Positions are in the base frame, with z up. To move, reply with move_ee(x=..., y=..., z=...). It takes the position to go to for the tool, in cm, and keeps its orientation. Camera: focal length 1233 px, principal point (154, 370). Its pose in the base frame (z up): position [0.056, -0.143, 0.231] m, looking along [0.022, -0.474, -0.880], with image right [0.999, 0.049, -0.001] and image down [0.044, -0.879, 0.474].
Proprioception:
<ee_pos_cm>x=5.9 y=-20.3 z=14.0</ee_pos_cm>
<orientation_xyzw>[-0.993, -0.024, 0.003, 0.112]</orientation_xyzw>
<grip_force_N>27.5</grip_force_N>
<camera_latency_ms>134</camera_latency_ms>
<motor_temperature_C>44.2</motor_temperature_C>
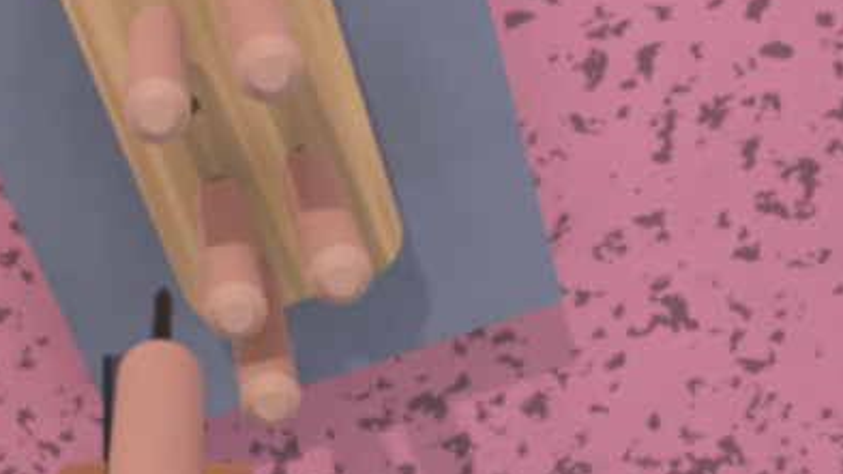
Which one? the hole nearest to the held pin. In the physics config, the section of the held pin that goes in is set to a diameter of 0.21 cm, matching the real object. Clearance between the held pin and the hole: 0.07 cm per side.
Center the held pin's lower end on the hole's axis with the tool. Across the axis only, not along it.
move_ee(x=6.3, y=-20.1, z=14.0)
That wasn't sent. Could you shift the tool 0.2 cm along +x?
move_ee(x=6.1, y=-20.3, z=14.0)
